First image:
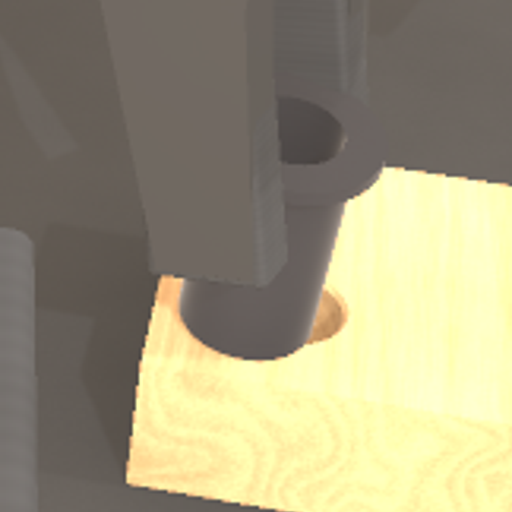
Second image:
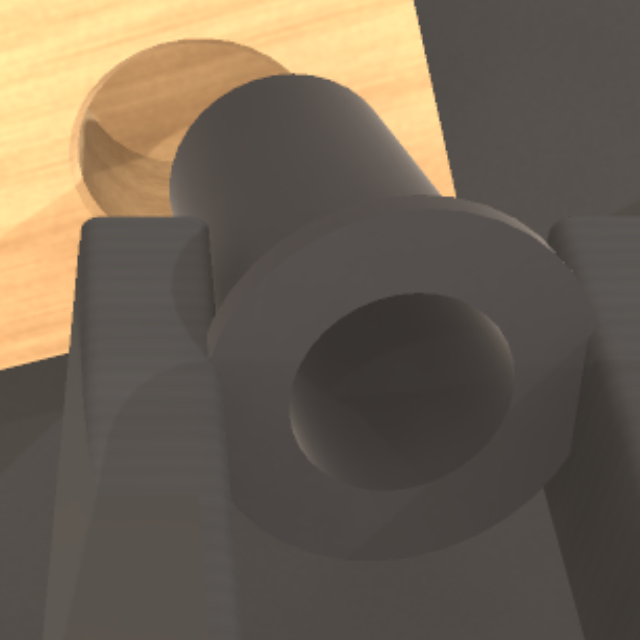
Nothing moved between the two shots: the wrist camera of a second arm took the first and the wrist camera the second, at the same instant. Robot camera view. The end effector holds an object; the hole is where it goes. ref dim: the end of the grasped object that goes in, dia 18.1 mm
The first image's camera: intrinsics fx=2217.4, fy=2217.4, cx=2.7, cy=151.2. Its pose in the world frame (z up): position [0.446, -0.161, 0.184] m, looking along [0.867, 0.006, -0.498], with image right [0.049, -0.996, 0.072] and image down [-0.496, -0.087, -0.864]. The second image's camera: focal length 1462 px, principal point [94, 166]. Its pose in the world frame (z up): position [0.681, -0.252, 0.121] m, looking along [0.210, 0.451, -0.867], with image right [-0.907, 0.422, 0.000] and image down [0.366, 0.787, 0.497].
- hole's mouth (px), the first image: [274, 303]
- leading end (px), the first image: [245, 313]
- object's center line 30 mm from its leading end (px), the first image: [289, 137]
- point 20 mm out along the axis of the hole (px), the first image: [294, 176]
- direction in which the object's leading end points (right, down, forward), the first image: [-0.11, 0.78, 0.62]
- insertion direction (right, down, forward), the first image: [-0.07, 0.86, 0.50]
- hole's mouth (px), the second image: [195, 153]
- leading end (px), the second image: [282, 181]
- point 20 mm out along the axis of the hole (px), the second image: [213, 298]
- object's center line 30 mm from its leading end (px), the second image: [396, 384]
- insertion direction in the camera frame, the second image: [0.00, -0.50, 0.87]
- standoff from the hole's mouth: 0.0016 m
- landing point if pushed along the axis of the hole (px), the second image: [280, 171]
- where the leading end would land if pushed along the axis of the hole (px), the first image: [244, 323]
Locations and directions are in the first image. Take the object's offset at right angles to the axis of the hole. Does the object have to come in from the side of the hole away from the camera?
No
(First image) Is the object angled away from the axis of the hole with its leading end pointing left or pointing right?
left
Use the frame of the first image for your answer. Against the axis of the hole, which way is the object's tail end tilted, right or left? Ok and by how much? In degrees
right, 4°
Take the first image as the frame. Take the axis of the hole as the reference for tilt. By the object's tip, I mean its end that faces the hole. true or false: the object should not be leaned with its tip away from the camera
true
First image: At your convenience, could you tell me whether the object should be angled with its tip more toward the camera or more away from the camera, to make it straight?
Toward
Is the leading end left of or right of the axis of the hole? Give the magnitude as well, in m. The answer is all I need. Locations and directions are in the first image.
left, 0.0036 m
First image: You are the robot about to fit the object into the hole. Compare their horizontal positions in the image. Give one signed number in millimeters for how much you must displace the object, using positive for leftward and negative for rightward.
-3.6 mm
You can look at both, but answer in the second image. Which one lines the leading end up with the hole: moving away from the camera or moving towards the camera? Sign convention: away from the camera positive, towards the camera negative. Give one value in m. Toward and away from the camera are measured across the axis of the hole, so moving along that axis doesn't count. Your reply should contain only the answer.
-0.0029
